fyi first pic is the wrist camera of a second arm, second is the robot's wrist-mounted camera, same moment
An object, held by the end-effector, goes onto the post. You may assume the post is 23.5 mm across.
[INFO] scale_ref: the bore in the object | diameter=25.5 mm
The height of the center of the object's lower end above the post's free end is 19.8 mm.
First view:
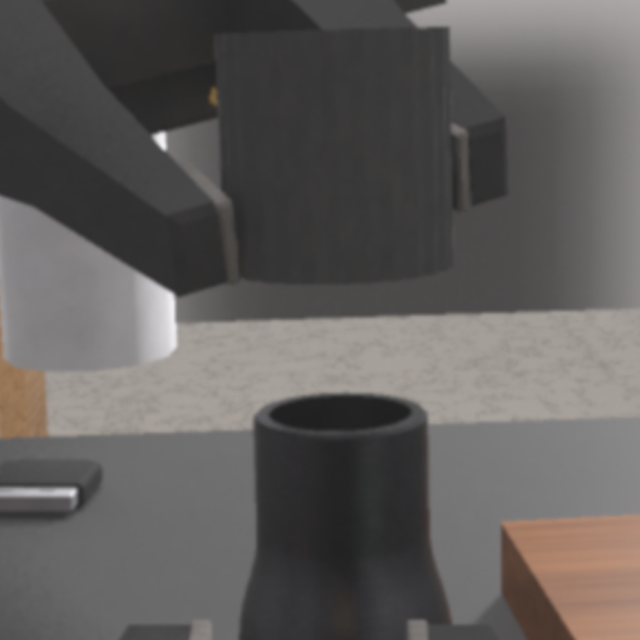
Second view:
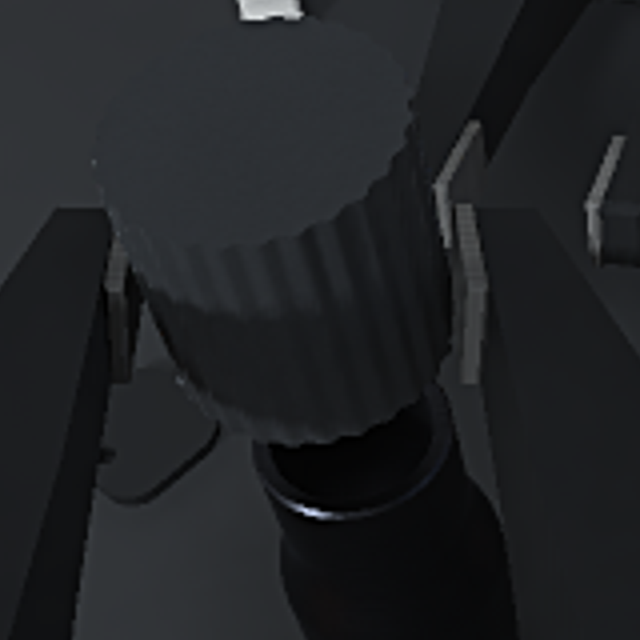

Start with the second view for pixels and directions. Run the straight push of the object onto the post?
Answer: Yes. It's lined up and straight, so guide it straight on.
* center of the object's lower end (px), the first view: (338, 266)
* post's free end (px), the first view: (340, 412)
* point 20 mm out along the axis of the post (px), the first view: (336, 265)
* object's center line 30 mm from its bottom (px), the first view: (332, 36)
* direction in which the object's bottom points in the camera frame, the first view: [0.03, 0.99, 0.15]
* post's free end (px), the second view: (350, 430)
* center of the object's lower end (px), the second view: (314, 327)
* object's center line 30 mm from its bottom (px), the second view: (251, 129)
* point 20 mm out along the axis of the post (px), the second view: (316, 325)
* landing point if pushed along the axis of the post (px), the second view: (348, 430)
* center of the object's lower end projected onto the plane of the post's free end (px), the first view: (342, 412)
